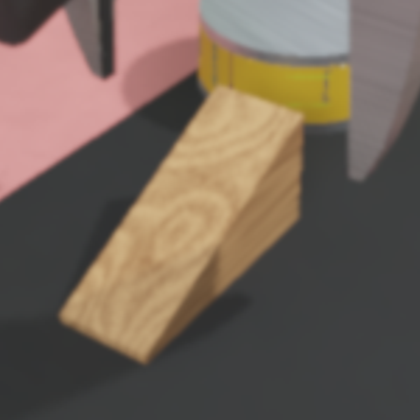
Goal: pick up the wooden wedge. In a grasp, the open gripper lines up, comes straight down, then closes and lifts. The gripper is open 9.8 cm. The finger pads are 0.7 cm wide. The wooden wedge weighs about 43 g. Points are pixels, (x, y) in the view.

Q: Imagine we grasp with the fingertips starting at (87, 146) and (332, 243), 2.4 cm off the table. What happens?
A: It's held firmly, and lifts cleanly.
